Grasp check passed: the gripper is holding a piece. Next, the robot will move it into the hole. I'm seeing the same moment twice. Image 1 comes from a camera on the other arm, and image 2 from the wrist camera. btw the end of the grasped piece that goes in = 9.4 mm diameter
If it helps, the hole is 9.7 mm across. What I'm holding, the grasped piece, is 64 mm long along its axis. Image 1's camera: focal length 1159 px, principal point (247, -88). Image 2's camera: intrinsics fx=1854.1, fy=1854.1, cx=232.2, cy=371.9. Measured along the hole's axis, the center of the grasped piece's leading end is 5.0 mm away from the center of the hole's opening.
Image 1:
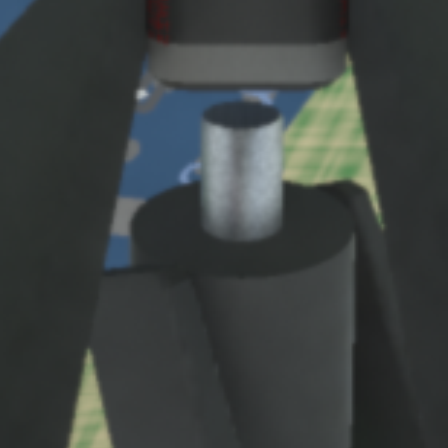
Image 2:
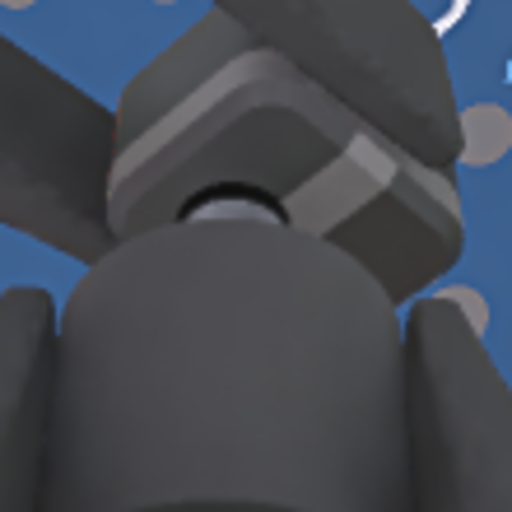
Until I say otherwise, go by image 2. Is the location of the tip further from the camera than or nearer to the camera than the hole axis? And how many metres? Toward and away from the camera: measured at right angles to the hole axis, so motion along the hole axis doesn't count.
0.002 m nearer
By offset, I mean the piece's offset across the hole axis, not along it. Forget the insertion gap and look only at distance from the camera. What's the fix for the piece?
Move it away from the camera.
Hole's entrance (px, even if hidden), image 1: (226, 68)
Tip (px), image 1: (241, 114)
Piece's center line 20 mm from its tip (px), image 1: (242, 276)
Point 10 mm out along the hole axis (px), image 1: (227, 150)
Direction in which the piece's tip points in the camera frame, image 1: [0.00, -0.98, -0.19]
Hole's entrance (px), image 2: (233, 228)
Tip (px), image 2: (233, 244)
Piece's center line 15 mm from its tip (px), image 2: (229, 371)
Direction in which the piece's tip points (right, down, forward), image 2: [0.02, -0.68, 0.73]
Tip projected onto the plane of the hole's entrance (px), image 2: (234, 206)
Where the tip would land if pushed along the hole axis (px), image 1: (241, 72)
